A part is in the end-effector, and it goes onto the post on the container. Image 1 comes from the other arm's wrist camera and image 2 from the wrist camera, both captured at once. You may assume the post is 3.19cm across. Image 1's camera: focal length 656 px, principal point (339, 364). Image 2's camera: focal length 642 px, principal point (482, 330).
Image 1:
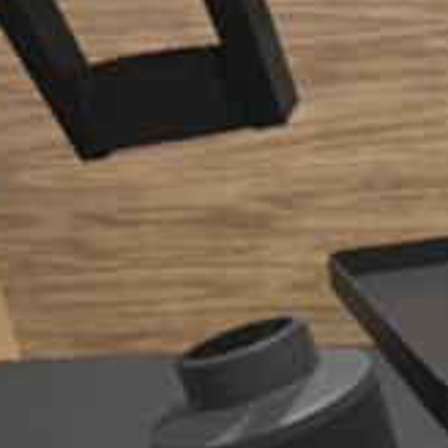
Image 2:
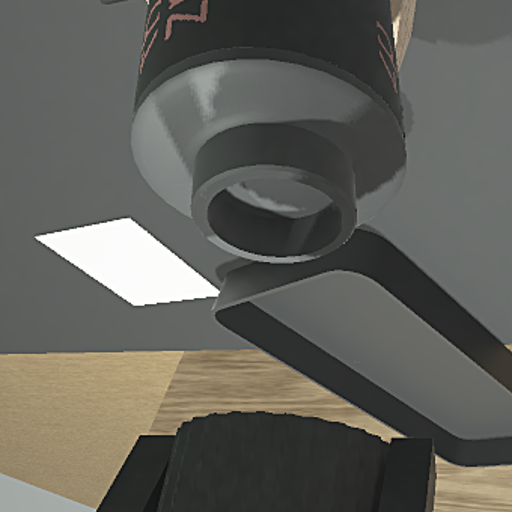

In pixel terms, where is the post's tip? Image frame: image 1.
(239, 337)
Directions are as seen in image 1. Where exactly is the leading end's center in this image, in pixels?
(182, 139)
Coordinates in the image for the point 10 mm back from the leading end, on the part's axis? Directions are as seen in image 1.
(171, 91)
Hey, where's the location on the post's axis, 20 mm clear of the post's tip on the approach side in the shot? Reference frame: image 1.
(208, 254)
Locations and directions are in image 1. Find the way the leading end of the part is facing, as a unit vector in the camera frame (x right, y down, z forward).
[0.15, 0.93, 0.34]
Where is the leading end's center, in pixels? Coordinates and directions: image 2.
(289, 446)
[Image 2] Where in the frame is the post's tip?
(277, 221)
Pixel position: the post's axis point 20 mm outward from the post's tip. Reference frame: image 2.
(276, 307)
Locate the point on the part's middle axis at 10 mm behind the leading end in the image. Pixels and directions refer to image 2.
(280, 502)
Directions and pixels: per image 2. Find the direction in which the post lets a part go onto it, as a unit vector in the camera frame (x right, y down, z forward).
[-0.14, -0.89, 0.44]
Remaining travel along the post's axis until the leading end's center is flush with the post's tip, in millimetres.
45.0 mm
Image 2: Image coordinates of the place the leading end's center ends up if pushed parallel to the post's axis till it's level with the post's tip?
(288, 240)
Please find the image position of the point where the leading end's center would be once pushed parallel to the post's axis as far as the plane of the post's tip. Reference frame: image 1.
(251, 328)
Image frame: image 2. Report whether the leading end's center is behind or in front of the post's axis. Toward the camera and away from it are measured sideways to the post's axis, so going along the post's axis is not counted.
behind
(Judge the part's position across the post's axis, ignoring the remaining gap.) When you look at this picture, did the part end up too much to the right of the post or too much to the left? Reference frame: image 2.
right
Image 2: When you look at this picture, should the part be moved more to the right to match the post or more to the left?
left
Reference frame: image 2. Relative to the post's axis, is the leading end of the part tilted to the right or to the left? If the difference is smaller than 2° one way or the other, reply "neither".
right
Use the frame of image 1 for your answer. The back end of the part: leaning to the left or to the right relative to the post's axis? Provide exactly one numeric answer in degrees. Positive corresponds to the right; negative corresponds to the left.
8
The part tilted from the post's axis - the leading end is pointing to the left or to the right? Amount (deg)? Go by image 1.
8° left
